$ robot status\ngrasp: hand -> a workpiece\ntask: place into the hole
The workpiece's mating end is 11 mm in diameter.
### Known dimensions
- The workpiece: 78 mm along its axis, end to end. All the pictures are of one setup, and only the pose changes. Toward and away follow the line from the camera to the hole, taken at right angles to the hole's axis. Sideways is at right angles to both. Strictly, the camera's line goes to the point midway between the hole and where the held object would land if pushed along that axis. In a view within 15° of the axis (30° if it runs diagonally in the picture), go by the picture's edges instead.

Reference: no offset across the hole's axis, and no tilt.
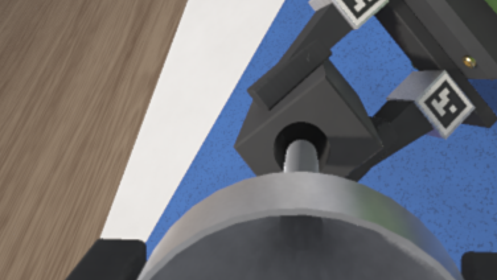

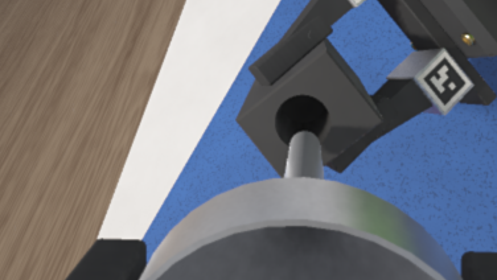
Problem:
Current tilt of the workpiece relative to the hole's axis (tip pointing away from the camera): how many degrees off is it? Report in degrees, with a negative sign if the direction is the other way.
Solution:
-3
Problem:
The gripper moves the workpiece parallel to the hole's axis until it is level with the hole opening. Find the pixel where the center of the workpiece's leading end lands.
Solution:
[305, 138]

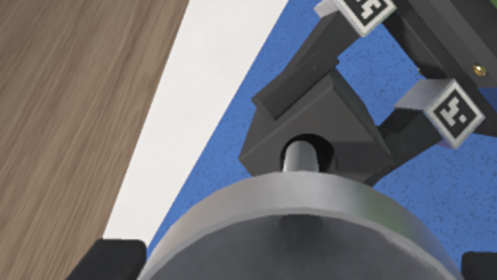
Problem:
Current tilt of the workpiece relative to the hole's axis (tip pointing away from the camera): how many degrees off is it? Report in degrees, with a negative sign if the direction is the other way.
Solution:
0
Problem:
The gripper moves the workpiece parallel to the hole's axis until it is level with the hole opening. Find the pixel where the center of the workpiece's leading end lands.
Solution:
[301, 155]

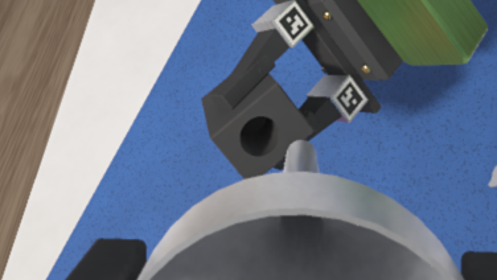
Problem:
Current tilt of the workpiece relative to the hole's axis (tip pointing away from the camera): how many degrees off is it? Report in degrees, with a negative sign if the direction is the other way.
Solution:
9
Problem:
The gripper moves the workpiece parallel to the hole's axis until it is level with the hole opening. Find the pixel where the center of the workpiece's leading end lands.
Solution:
[262, 99]

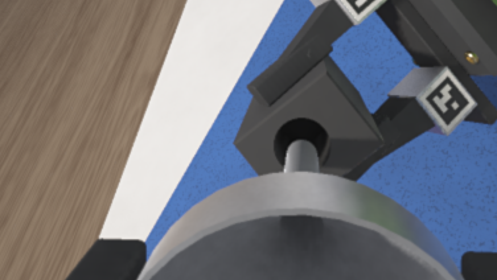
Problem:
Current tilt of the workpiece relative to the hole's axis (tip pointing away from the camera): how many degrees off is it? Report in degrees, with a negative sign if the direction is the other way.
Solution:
0
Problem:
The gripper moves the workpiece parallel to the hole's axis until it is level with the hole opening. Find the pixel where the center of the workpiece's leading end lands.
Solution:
[302, 151]

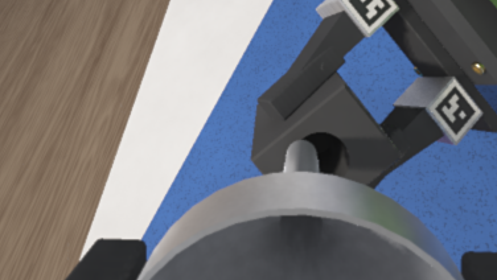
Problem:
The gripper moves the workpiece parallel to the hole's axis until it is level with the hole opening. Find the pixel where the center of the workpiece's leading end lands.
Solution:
[301, 152]

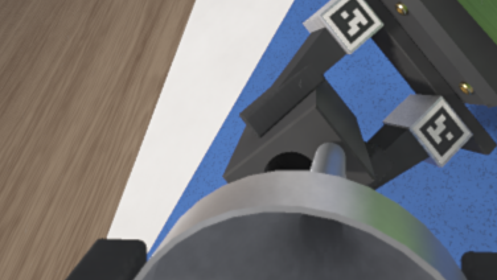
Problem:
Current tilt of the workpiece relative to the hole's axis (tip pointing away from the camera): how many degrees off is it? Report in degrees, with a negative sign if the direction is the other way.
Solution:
0
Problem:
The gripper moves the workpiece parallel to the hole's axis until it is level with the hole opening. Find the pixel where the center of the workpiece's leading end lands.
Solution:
[330, 155]
